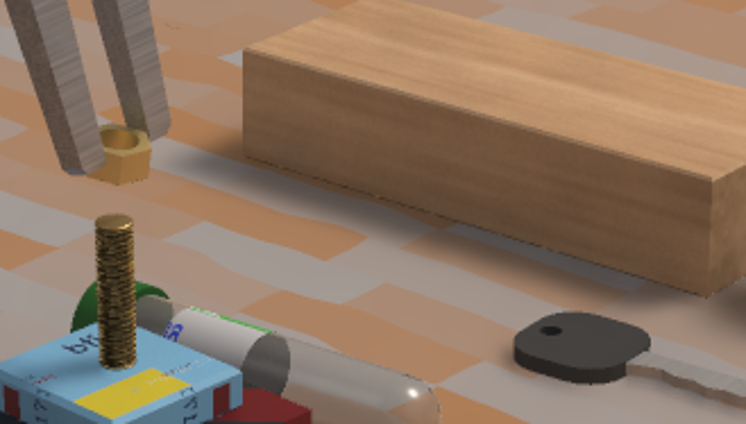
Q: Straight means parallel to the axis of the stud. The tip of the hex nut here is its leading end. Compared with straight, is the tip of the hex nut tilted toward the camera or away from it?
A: The tip is tilted 5° away from the camera.
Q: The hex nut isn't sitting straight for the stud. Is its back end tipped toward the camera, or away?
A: Toward
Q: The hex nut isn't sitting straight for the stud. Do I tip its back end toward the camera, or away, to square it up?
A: Away
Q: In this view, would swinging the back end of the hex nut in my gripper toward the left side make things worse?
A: No
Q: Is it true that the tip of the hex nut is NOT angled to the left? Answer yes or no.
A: no
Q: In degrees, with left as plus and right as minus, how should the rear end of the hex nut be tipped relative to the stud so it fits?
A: +7°
